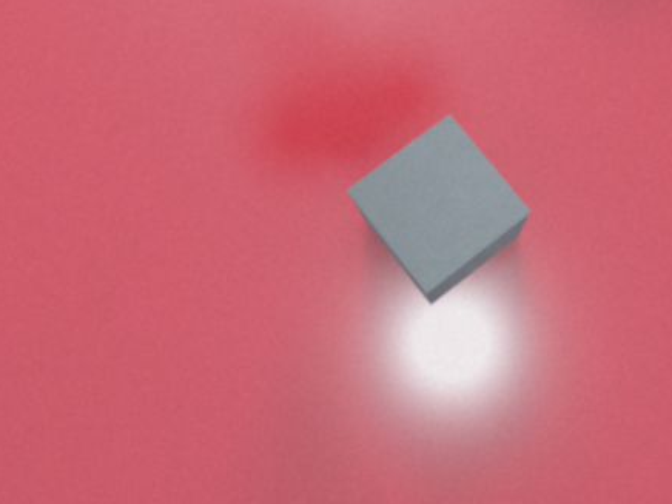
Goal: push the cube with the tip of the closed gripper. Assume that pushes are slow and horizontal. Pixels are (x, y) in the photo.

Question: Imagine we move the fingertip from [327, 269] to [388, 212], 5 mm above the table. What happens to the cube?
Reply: It slides, and turns clockwise by about 40° (seen from above).
